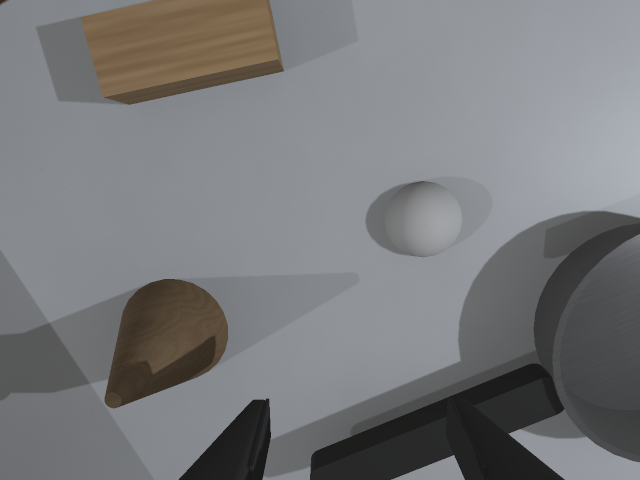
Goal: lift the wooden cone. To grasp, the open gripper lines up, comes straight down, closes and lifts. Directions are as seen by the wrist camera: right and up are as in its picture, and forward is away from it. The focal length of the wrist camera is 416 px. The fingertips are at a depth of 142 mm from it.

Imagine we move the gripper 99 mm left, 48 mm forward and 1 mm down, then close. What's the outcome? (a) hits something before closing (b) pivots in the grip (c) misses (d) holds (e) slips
d

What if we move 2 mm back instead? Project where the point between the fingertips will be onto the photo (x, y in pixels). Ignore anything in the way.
[358, 420]
